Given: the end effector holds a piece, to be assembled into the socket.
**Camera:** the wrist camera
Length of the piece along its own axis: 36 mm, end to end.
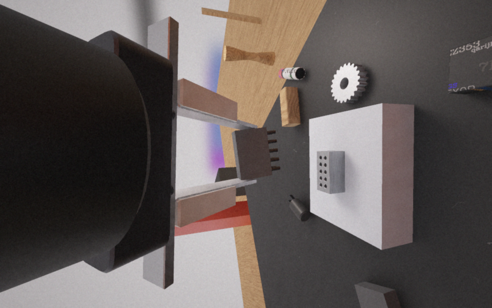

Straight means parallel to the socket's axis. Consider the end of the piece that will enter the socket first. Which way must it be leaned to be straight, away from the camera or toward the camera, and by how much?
Away from the camera, 4°
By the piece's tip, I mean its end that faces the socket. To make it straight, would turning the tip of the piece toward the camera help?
No
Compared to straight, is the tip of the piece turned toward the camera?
Yes
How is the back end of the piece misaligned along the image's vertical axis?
Tilted down
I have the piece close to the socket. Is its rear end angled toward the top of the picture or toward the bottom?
Bottom
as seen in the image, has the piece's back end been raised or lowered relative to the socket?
it's been lowered.
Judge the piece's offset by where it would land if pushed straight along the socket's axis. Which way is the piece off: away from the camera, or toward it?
toward
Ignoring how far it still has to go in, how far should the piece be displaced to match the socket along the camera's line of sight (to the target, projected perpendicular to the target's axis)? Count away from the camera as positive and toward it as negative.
+30.4 mm
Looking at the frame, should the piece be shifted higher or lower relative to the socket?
Lower
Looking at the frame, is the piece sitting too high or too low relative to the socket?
Too high
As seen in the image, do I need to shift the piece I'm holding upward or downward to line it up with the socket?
downward
